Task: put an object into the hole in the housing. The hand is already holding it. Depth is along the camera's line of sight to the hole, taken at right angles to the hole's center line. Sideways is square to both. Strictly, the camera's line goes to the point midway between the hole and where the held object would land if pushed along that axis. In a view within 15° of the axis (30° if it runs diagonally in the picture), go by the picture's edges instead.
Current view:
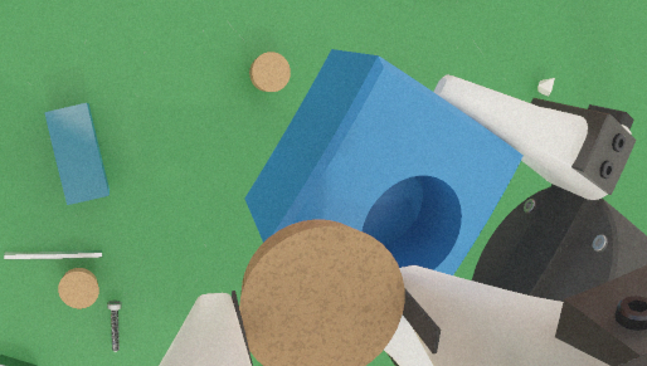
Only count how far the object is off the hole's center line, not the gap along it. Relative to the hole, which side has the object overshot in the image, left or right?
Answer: Left
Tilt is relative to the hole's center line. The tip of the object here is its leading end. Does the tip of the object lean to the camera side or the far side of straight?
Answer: It leans to the far side, by 12°.
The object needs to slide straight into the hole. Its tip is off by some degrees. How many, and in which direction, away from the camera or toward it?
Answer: 12 degrees, away from the camera.
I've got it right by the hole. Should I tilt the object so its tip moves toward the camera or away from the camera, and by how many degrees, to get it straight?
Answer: Tip toward the camera, 12°
